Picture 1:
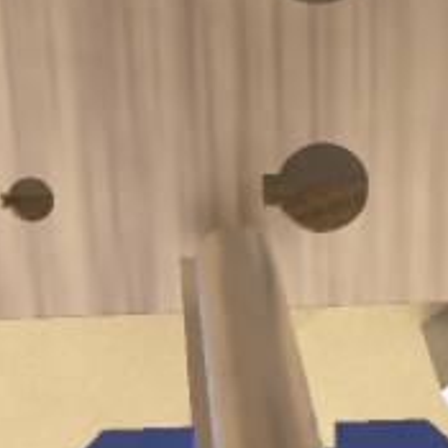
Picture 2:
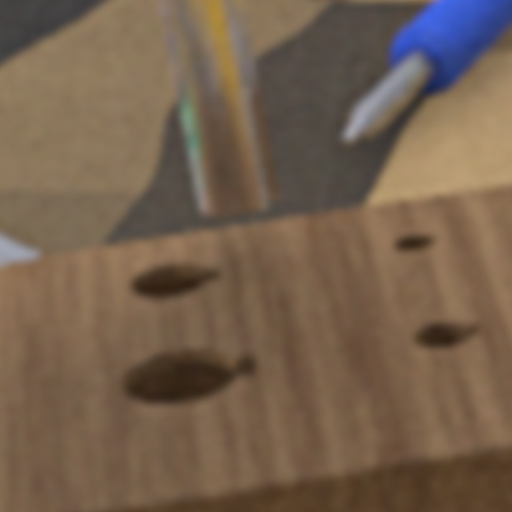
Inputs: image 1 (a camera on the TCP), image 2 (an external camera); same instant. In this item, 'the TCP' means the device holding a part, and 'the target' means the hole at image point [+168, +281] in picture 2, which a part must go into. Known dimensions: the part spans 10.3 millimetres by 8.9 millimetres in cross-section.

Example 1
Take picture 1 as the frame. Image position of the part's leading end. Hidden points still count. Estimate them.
(235, 263)

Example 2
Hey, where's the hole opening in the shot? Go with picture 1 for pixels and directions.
(322, 188)

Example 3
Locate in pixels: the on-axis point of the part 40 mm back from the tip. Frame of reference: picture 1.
(261, 420)

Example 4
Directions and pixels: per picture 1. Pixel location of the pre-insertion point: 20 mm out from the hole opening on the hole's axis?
(336, 248)

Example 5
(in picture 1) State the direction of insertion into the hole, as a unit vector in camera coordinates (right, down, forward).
[-0.01, -0.41, 0.91]

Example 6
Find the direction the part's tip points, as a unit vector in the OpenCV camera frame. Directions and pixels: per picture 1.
[-0.05, -0.40, 0.92]

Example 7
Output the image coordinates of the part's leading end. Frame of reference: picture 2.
(234, 204)

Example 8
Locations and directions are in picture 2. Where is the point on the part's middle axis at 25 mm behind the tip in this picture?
(200, 25)

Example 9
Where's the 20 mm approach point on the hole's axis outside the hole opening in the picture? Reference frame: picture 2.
(146, 137)

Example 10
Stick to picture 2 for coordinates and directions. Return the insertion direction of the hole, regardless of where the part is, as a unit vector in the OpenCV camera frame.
[0.11, 0.92, 0.36]

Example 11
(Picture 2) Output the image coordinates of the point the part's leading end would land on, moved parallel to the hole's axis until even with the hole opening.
(241, 249)

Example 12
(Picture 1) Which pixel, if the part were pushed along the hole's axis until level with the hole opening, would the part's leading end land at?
(234, 244)

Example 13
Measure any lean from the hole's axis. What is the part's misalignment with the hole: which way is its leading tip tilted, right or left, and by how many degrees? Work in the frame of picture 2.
Right, 2.4 degrees

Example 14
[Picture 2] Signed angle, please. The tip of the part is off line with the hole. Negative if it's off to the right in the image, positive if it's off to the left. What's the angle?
-2.4°

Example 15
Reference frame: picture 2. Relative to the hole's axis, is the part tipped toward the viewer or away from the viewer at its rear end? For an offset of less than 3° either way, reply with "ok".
ok

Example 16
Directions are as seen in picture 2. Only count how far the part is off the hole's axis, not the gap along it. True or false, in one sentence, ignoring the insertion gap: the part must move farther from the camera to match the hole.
False, it must not move farther from the camera.

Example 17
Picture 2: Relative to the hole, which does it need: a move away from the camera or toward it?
toward
